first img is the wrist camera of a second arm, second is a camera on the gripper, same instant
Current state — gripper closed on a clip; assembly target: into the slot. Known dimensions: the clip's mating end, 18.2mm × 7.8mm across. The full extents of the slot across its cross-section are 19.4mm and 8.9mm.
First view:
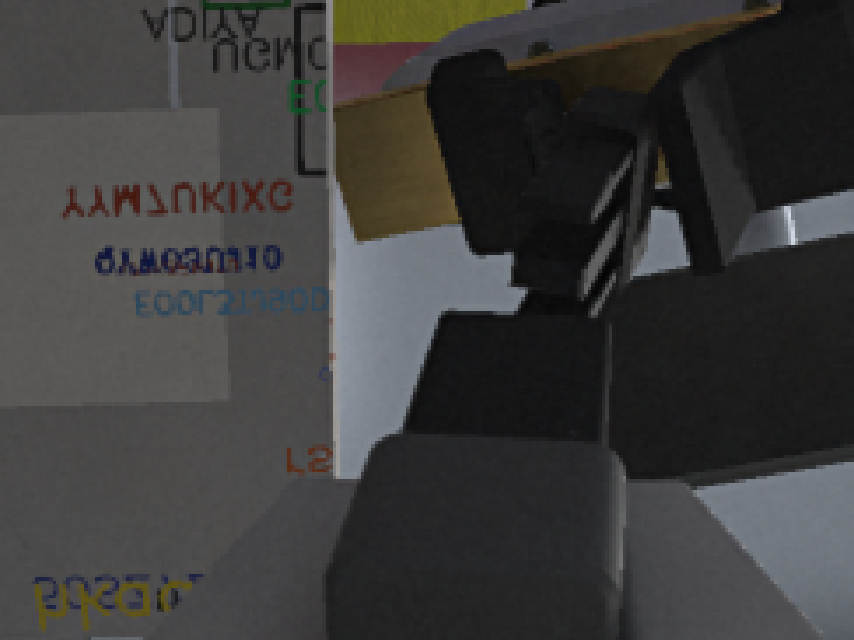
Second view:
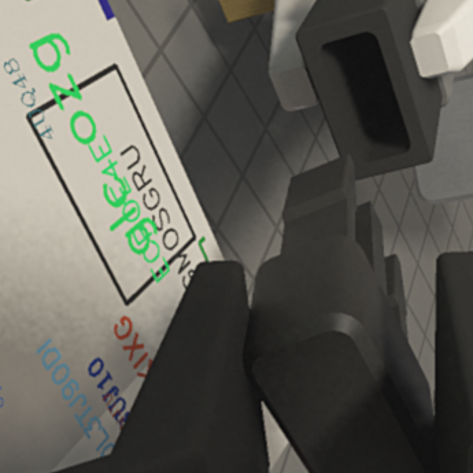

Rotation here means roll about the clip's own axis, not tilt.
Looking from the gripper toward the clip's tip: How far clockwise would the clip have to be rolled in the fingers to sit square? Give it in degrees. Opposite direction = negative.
21
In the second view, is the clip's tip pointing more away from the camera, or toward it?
away
